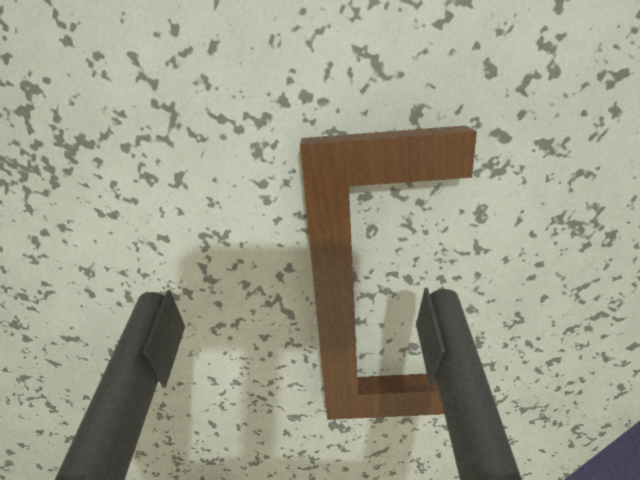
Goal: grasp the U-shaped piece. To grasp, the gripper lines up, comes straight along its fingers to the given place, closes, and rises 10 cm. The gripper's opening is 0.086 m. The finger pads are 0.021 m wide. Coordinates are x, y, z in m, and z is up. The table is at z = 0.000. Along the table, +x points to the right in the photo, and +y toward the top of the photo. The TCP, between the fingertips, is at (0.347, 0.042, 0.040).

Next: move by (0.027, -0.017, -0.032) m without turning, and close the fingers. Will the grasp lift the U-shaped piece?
Yes
